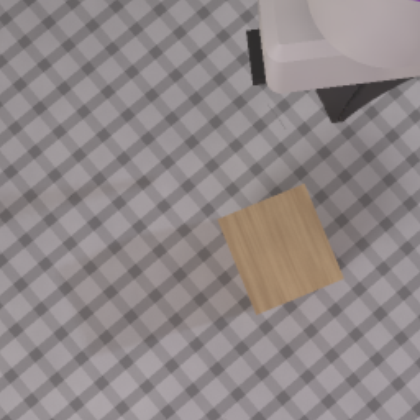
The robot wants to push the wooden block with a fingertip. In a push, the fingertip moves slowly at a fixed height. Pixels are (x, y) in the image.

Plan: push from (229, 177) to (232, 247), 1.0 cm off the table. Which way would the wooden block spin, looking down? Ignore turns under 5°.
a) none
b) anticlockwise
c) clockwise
b
